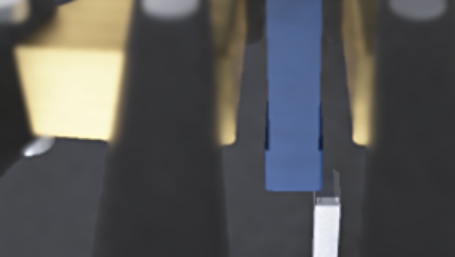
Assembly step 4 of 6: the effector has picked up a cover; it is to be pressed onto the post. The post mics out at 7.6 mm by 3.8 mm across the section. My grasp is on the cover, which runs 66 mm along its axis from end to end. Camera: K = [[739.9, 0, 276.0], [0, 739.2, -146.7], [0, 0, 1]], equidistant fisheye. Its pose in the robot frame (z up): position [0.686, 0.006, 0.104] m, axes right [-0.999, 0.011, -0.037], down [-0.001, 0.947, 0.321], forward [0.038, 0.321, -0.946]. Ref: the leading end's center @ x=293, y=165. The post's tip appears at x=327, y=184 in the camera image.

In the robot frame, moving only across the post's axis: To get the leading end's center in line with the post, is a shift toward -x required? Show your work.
Move to the right ≈ 5.1 mm, along [-1.00, 0.00, 0.01]
Move further from the camera ≈ -1.3 mm, along [-0.01, 0.00, -1.00]
x: 5.1 × -1.0 + -1.3 × -0.01 = -5.1 mm
Answer: yes

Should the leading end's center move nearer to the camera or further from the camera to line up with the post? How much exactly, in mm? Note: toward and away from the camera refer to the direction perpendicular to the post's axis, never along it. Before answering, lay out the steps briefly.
Leading end at x=293, y=165, post at x=327, y=184
Gap along the axis ≈ 2.8 mm
Pushed straight on, it lands at x=293, y=178
Its miss has a component of 5.8 px further from the camera
Scale that way ≈ 4.42 px/mm
Offset = 5.8 / 4.42 = 1.3 mm
Answer: nearer, 1.3 mm

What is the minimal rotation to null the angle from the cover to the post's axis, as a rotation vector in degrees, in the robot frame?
[-1, 0, 0]

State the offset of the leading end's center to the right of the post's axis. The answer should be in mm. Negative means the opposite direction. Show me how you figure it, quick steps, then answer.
Leading end at x=293, y=165, post at x=327, y=184
Gap along the axis ≈ 2.8 mm
Pushed straight on, it lands at x=293, y=178
Its miss has a component of 33.8 px to the left
Scale that way ≈ 6.57 px/mm
Offset = 33.8 / 6.57 = 5.1 mm
Answer: -5.1

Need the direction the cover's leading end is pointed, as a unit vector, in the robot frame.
[0.00, 1.00, 0.01]
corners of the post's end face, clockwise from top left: x=316, y=169, x=337, y=169, x=338, y=200, x=317, y=200
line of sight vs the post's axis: 46°
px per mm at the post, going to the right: 6.6
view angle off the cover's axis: 48°
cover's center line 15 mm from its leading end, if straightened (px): x=294, y=87
